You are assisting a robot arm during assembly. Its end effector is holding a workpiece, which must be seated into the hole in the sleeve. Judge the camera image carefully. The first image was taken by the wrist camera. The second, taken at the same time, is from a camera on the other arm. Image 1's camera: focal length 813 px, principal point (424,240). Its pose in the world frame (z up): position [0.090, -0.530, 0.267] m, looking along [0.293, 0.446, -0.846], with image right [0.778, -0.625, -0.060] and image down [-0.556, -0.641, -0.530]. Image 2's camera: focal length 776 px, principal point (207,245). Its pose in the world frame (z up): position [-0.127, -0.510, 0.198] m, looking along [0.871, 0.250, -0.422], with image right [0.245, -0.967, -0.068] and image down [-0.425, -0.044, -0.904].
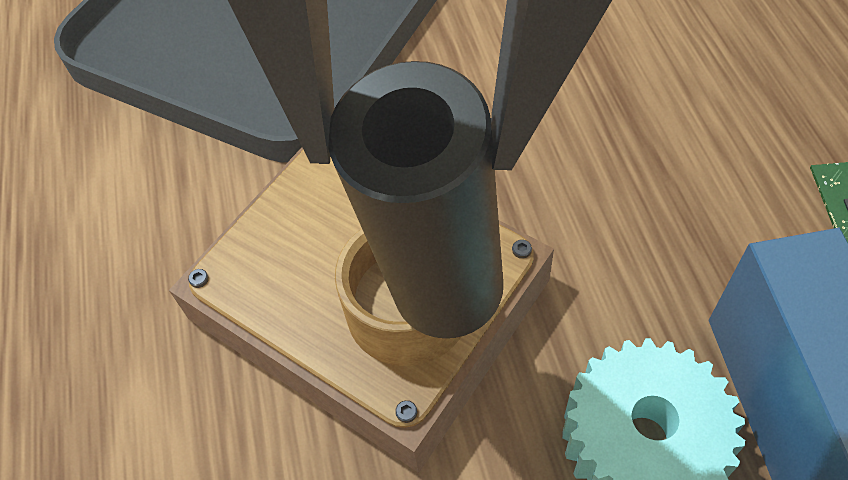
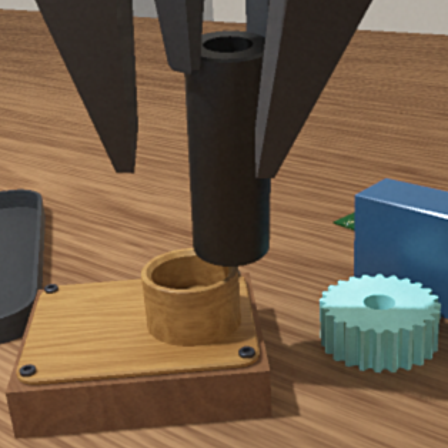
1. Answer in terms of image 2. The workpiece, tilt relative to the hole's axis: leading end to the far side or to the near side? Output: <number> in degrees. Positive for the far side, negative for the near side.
8

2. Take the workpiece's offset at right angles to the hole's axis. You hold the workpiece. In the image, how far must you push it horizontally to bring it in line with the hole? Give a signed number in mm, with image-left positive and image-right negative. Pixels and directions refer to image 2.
+18.2 mm

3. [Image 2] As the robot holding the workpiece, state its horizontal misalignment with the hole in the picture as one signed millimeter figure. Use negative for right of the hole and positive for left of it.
-18.2 mm

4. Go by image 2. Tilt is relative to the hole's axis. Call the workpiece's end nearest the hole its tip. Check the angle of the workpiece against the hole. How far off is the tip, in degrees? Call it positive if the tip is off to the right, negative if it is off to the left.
-2°

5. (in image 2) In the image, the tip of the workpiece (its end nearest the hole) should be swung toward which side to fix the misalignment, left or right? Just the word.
right

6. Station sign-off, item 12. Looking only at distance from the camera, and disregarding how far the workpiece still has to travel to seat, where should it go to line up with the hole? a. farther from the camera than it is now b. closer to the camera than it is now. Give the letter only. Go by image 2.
a

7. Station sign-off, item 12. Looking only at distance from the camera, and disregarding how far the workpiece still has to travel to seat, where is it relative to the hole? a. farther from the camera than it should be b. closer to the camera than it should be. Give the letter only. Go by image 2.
b
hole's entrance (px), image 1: (401,270)
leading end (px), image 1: (447,284)
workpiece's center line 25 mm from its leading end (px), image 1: (439,250)
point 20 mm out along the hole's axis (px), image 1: (395,235)
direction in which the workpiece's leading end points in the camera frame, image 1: [0.12, 0.41, 0.91]
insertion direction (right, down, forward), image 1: [0.06, 0.53, 0.85]
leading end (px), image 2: (231,245)
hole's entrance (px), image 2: (189,268)
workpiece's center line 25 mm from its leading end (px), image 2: (230,192)
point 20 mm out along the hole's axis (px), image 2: (185,225)
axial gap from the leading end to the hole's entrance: 9.9 mm
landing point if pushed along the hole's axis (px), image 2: (232,266)
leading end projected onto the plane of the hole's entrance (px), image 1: (448,301)
